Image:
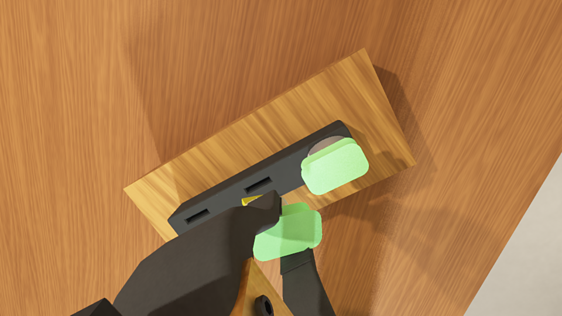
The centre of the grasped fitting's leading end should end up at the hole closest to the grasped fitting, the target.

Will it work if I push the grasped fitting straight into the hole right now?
Not yet. Tilt the grasped fitting's tail end 19.4 deg left and 17.2 deg farther from the camera, pivoting on its tip. Twist it 26.7 deg counterclockwise, as seen from its tail end. Shift the grasped fitting 2.0 mm left and 2.4 mm closer to the camera. Then push it straight in.

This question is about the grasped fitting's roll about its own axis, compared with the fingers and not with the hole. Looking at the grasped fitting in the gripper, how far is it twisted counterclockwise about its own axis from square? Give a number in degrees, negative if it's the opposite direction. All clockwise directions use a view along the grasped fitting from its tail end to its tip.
-25.8
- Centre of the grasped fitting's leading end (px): (256, 198)
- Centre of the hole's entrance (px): (258, 185)
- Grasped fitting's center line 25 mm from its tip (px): (266, 209)
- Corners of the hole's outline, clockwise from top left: (244, 189), (268, 176), (271, 181), (247, 193)
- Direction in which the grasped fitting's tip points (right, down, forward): [-0.34, -0.15, 0.93]
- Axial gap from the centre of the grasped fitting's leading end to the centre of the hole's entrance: 15.8 mm
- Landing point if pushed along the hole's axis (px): (259, 188)
